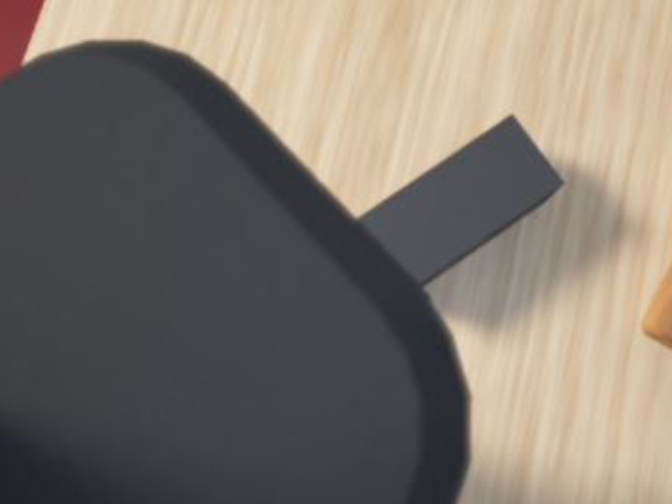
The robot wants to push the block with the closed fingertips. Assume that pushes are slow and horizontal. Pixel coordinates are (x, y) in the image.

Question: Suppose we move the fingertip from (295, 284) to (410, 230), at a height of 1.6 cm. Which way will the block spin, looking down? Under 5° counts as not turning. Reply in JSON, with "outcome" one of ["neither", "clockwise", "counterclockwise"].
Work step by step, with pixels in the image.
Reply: In the image, it goes mostly right.
The center of mass is at (455, 211).
The push's line passes through the center of mass.
Pushing right, through the center of mass, slides it with almost no turn.
Answer: {"outcome": "neither"}
